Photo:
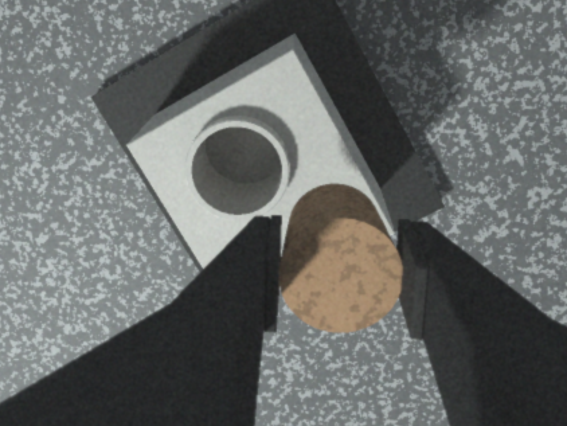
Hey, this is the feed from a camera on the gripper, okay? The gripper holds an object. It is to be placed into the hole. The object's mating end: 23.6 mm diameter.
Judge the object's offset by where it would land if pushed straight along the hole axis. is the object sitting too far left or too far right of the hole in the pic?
too far right
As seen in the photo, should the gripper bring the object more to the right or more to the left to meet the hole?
It should bring it more to the left.
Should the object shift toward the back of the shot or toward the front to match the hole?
Toward the front
